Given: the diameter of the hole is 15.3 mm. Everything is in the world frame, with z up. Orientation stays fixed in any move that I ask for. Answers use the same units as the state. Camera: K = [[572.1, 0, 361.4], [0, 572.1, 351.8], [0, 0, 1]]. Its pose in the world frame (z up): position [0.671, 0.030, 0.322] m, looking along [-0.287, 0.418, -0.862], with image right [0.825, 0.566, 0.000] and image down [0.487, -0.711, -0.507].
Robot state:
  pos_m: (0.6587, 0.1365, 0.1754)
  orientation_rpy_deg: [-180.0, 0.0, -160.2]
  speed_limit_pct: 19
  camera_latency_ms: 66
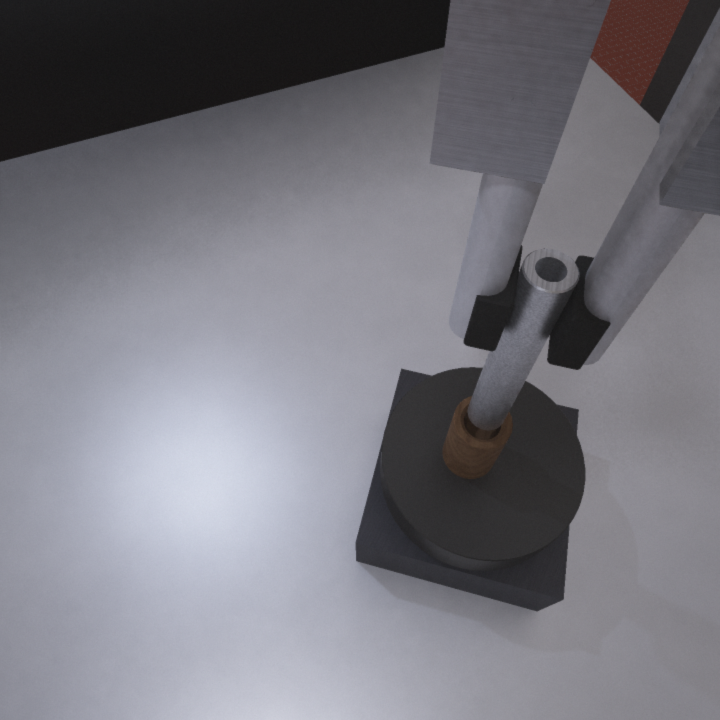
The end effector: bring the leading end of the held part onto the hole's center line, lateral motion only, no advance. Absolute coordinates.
(0.6590, 0.1357, 0.1754)
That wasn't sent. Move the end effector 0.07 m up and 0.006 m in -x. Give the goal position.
(0.6527, 0.1365, 0.2454)
